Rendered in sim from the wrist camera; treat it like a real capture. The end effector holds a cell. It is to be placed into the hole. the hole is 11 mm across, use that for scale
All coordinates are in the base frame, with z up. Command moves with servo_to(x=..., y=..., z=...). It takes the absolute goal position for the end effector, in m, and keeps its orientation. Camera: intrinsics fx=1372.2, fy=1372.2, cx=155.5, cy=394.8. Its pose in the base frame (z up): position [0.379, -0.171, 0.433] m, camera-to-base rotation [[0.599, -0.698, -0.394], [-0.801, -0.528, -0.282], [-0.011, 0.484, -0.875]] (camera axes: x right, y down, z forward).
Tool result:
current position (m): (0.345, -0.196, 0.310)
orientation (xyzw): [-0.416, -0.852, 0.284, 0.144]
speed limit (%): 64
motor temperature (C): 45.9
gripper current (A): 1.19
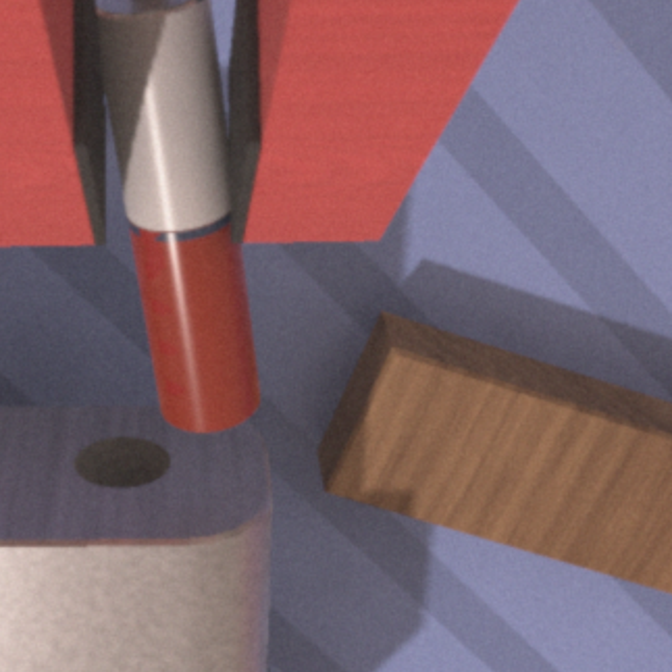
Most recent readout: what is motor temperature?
45.9 C
